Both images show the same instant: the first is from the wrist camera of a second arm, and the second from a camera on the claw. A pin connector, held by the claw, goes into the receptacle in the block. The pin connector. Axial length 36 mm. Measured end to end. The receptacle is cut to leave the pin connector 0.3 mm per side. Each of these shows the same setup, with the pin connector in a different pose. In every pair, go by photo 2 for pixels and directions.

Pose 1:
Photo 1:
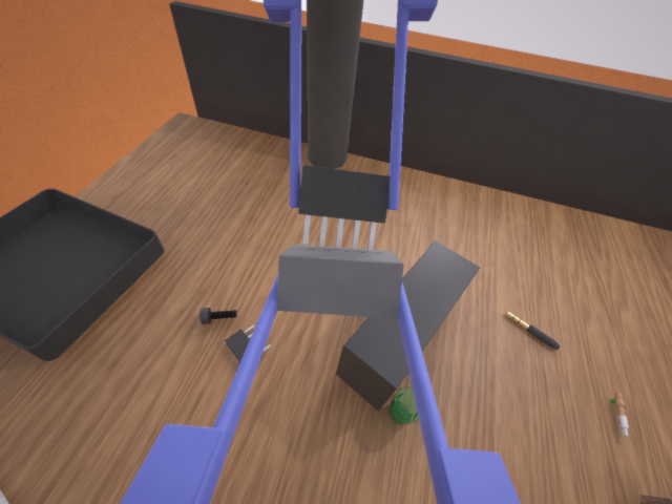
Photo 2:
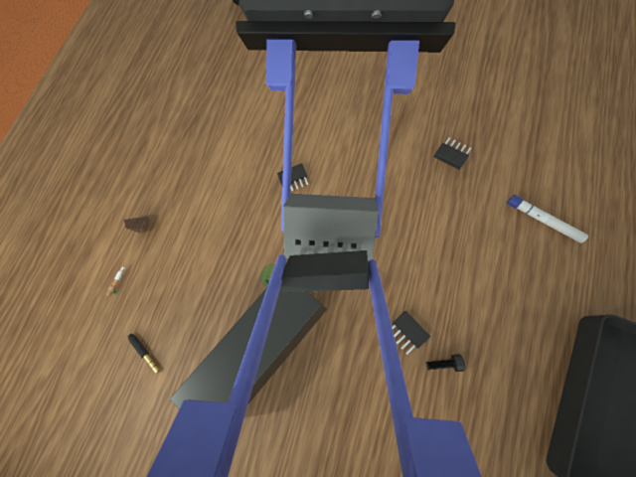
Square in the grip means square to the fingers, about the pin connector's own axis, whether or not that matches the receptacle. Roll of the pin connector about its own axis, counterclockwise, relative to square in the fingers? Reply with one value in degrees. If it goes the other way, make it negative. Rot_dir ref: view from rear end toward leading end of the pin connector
+11
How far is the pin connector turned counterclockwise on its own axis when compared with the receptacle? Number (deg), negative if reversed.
+11
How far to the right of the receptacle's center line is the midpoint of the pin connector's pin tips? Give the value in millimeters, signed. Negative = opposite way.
+3.3
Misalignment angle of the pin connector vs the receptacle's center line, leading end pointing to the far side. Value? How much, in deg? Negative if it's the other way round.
-2
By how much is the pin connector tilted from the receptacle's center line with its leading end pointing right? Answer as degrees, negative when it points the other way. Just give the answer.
+3
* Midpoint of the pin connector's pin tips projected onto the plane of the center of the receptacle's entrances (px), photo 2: (331, 246)
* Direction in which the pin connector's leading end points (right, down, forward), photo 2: [0.16, -0.45, 0.88]
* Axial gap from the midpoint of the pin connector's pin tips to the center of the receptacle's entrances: 1.4 mm

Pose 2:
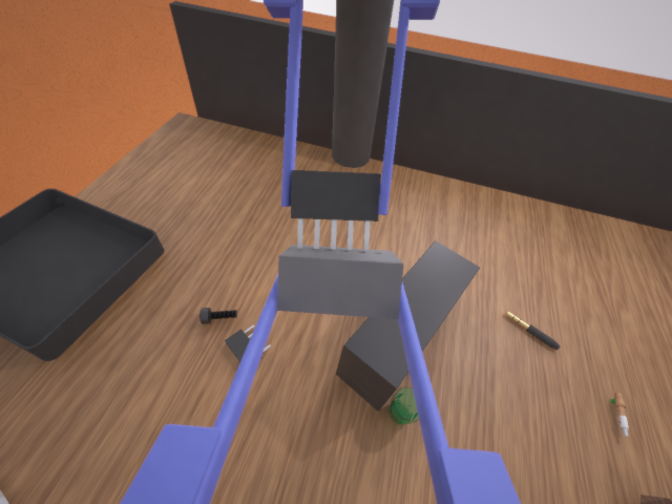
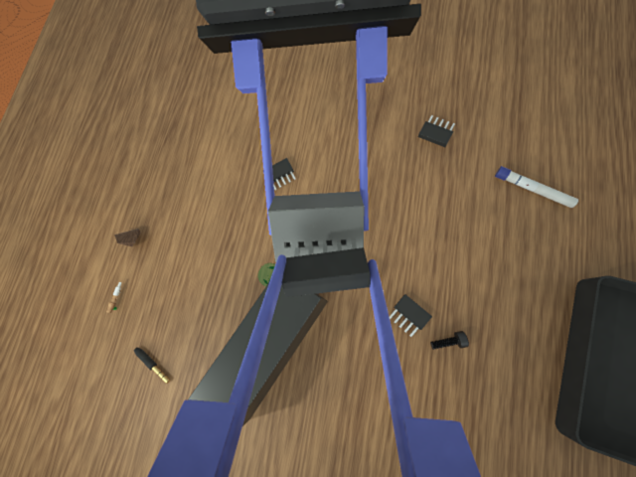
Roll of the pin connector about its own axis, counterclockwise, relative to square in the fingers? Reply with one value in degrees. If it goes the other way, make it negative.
+11
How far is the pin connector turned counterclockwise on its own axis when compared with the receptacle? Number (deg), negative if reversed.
+5
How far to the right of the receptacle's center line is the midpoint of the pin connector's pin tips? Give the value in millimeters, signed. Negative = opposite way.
+5.6
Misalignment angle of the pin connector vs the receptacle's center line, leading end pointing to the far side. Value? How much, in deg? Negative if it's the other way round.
-2
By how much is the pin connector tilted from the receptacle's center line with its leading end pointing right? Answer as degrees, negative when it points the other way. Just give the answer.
-2
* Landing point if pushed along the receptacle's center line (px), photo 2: (325, 245)
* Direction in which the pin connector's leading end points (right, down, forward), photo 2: [0.02, -0.50, 0.86]
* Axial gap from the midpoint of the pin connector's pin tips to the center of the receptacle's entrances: 0.5 mm
